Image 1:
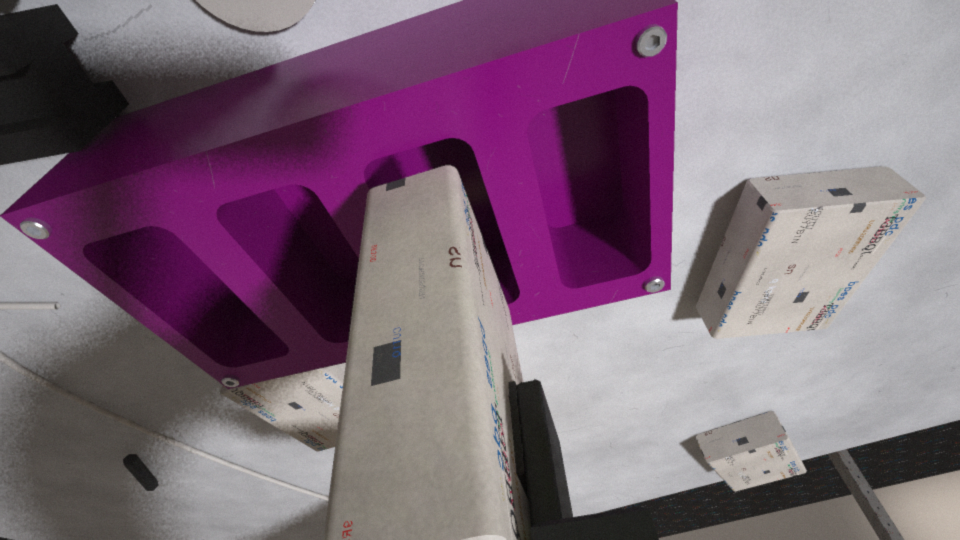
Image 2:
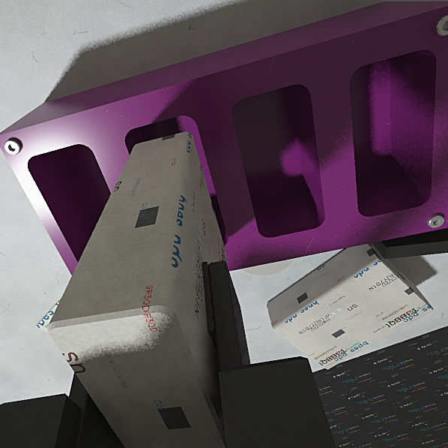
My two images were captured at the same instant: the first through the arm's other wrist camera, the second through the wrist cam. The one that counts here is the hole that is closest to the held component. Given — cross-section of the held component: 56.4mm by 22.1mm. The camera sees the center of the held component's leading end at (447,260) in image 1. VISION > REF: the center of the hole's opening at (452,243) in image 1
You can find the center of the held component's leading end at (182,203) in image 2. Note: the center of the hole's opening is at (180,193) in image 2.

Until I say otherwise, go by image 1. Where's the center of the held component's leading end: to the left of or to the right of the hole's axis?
Left

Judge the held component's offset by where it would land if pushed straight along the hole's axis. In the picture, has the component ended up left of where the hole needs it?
Yes

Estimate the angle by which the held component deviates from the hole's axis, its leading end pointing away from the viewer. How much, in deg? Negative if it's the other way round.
1

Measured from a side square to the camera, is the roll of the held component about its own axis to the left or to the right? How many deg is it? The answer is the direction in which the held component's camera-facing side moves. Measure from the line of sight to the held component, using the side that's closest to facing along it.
15 degrees left

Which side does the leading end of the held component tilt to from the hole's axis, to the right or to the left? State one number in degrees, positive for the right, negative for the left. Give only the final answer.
-2

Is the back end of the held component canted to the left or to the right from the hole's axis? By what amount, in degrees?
2 degrees right
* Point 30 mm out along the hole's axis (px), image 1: (454,327)
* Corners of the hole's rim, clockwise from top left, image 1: (356,164), (467,132), (523,301), (441,319)
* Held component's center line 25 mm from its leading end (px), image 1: (453,332)
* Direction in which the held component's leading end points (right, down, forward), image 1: [-0.10, -0.69, 0.72]
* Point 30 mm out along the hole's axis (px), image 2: (177,239)
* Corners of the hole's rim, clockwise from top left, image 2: (120,132), (193,112), (230,246), (169,259)
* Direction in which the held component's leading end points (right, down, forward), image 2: [0.07, -0.47, 0.88]
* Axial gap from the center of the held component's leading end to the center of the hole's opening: 7.1 mm
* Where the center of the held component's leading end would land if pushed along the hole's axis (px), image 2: (183,194)
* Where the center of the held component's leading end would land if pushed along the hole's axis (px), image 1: (447,242)
